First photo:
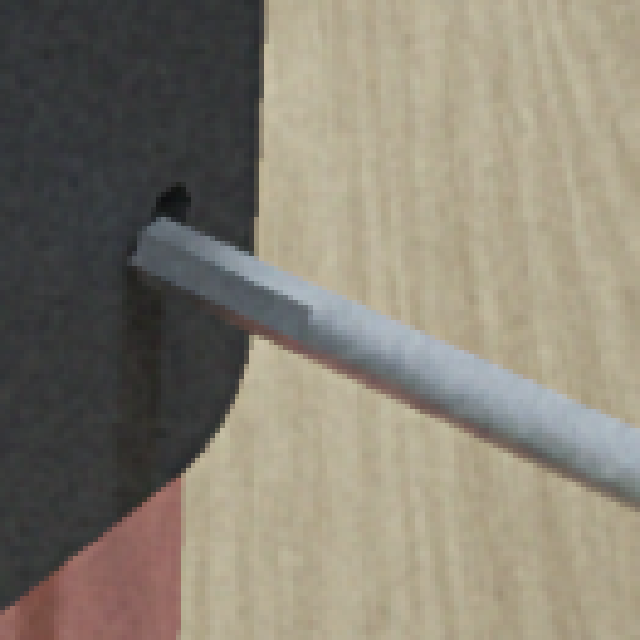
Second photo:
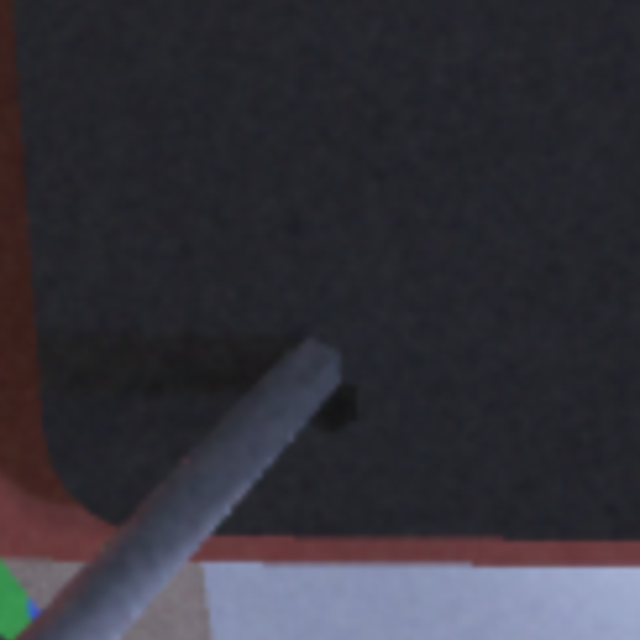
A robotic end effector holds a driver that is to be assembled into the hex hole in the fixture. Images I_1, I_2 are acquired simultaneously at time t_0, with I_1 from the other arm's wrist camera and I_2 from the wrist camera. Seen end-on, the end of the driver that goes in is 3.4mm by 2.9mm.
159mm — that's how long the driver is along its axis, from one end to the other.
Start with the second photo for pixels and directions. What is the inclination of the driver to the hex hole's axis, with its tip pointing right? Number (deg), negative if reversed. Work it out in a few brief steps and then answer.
Tip at (314, 366)
50 mm back along its center line: (102, 600)
If it were straight, that would be at (169, 553)
The difference has a component of 71.1 px left
At about 21.62 px/mm, that's 71.1 / 21.62 = 3.3 mm
Its rear end leans asin(3.3 / 50) = 4° that way, so its tip points right
Answer: 4
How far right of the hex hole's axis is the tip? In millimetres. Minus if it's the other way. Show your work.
Tip at (314, 366), hex hole at (328, 403)
Gap along the axis ≈ 0.3 mm
Pushed straight in, it lands at (315, 365)
Its miss has a component of 11.3 px left
Scale that way ≈ 17.37 px/mm
Offset = 11.3 / 17.37 = 0.7 mm
Answer: -0.7
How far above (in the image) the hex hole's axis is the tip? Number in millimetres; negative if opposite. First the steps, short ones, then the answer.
Tip at (314, 366), hex hole at (328, 403)
Gap along the axis ≈ 0.3 mm
Pushed straight in, it lands at (315, 365)
Its miss has a component of 37.6 px up in the image
Scale that way ≈ 17.5 px/mm
Offset = 37.6 / 17.5 = 2.1 mm
Answer: 2.1
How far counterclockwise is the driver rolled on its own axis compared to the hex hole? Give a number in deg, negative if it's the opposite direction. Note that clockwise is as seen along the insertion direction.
0
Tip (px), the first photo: (147, 247)
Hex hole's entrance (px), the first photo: (169, 216)
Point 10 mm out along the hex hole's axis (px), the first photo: (337, 285)
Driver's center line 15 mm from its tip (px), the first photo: (412, 368)
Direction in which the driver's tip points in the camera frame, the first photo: [-0.78, -0.33, 0.54]
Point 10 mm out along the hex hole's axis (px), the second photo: (305, 435)
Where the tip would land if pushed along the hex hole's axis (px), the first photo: (142, 245)
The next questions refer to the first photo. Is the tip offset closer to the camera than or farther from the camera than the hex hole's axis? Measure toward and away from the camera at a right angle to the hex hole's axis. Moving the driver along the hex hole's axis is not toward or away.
Closer
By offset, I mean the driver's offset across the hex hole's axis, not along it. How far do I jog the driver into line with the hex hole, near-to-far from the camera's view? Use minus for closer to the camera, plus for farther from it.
+1.3 mm
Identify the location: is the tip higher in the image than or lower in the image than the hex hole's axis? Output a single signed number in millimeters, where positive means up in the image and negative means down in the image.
-1.8
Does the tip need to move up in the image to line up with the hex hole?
Yes
